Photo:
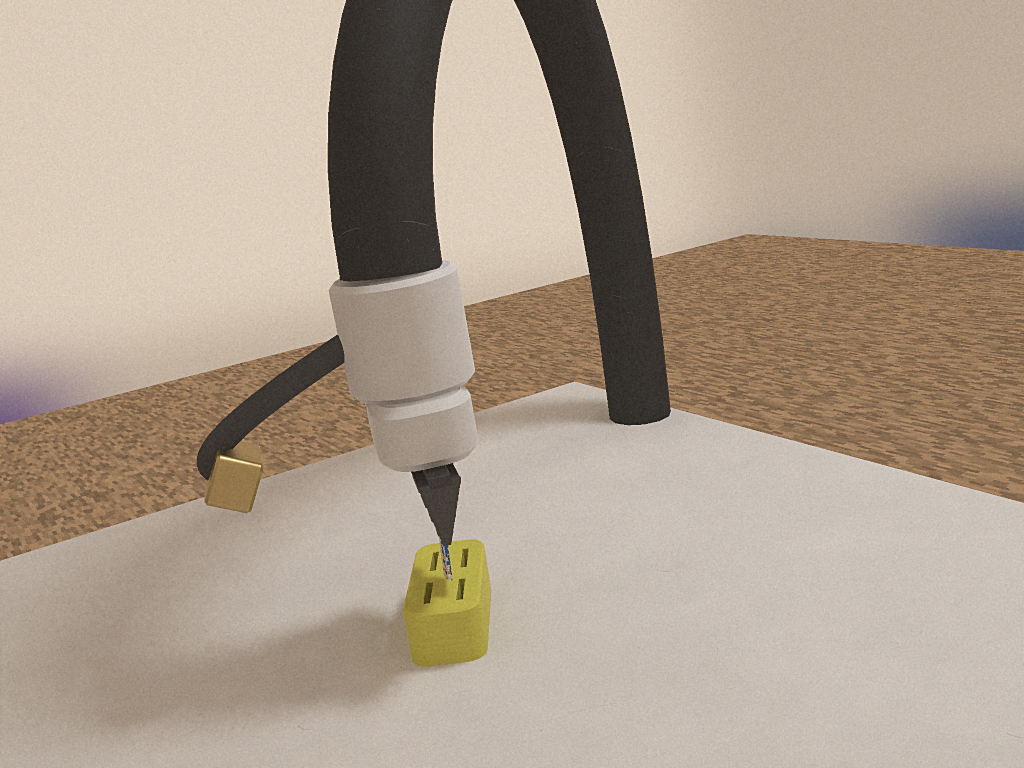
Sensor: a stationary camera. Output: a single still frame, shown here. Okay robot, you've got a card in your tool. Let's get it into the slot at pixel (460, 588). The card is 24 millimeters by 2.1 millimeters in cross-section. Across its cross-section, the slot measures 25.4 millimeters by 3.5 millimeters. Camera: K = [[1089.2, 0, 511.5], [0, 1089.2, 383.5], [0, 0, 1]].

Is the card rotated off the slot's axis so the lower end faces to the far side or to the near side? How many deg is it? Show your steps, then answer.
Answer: Lower end at (448, 577)
10 mm back along its center line: (445, 559)
If it were straight, that would be at (445, 560)
The difference has a component of 2.3 px to the far side
At about 0.77 px/mm, that's 2.3 / 0.77 = 3.0 mm
Its top leans asin(3.0 / 10) = 17° that way, so its lower end points to the near side
Answer: 17 deg to the near side
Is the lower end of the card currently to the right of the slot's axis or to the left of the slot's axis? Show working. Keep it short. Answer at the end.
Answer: Lower end at (448, 577), slot at (460, 588)
Gap along the axis ≈ 5.3 mm
Pushed straight in, it lands at (449, 586)
Its miss has a component of 10.5 px left
Scale that way ≈ 1.87 px/mm
Offset = 10.5 / 1.87 = 5.6 mm
Answer: left
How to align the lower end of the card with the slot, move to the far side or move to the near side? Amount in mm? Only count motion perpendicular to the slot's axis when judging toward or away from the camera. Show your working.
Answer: Lower end at (448, 577), slot at (460, 588)
Gap along the axis ≈ 5.3 mm
Pushed straight in, it lands at (449, 586)
Its miss has a component of 3.7 px to the far side
Scale that way ≈ 0.81 px/mm
Offset = 3.7 / 0.81 = 4.6 mm
Answer: 4.6 mm to the near side
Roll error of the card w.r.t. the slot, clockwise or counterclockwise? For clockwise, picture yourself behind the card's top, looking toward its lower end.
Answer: counterclockwise
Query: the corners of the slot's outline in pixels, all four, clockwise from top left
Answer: (458, 578), (465, 577), (462, 598), (455, 599)
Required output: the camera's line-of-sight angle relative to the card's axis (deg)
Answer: 83
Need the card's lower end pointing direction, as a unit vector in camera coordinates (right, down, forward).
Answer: [0.13, 0.99, -0.04]
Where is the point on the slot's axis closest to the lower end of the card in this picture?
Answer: (459, 579)
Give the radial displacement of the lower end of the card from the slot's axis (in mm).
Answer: 7.2
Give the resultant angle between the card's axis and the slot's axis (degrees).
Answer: 18
